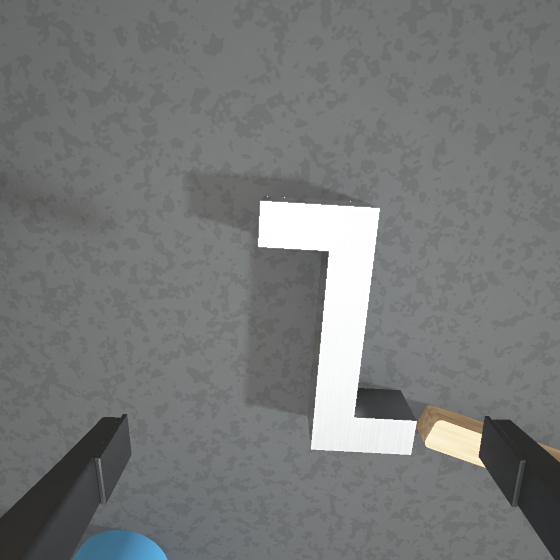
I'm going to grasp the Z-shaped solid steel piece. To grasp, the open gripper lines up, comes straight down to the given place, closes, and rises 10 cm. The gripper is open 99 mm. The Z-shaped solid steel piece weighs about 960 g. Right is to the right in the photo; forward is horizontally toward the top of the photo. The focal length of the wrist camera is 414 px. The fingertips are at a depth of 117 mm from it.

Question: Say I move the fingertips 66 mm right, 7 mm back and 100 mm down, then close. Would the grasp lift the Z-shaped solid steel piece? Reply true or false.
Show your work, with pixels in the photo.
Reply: Open fingertips: (327, 325) and (518, 325)
Their height above the table: 18 mm
Way in: a finger hits the Z-shaped solid steel piece at (326, 346).
Answer: false
